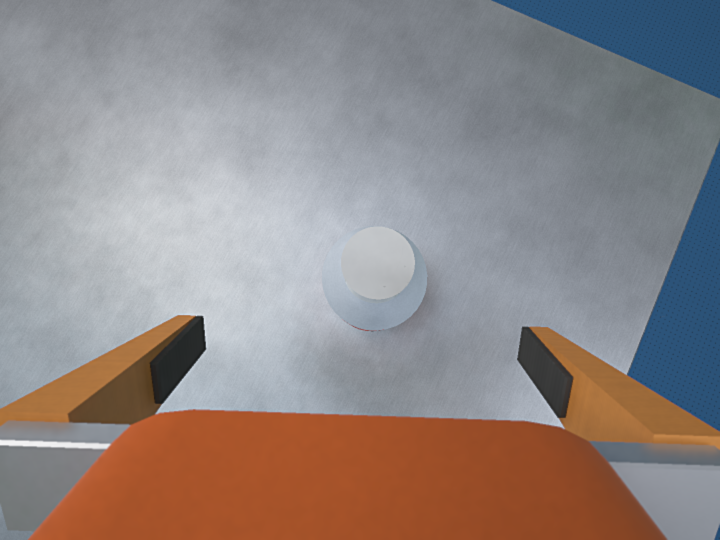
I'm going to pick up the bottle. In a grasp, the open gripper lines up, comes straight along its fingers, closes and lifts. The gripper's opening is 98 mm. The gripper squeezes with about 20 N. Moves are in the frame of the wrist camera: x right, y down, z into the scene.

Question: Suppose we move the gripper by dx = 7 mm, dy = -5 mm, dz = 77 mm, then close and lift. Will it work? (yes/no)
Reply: yes

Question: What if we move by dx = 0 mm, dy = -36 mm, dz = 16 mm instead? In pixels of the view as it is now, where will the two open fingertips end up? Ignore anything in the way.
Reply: (222, 222) and (501, 231)

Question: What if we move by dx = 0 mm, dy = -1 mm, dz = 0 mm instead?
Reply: (205, 329) and (518, 339)

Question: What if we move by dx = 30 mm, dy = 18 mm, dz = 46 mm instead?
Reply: (316, 359) and (547, 367)

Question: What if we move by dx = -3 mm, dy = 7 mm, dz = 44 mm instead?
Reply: (238, 332) and (472, 340)
